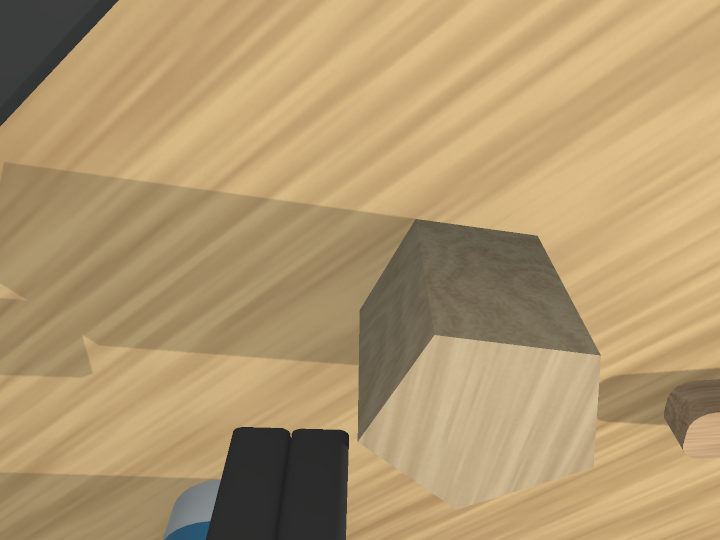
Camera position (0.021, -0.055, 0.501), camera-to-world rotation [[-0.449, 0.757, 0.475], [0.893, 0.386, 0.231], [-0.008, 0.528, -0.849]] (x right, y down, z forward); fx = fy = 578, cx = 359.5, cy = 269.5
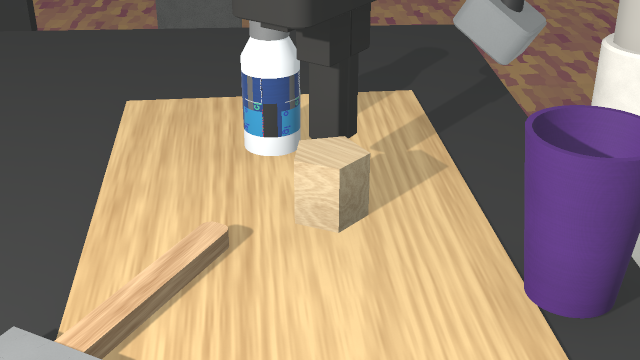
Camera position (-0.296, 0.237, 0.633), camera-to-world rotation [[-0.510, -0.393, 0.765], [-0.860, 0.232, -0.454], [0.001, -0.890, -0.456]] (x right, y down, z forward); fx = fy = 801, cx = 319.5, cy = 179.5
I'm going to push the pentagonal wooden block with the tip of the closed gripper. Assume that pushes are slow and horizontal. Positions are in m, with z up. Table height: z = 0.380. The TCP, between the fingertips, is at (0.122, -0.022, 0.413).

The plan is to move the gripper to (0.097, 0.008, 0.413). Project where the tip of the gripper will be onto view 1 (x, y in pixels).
(465, 433)

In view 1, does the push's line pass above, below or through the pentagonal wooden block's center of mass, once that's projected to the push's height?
Below it

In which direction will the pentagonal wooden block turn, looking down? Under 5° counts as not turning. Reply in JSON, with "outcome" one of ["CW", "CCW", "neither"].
{"outcome": "CCW"}

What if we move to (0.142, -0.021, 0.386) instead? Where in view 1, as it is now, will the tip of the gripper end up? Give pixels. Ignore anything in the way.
(279, 424)
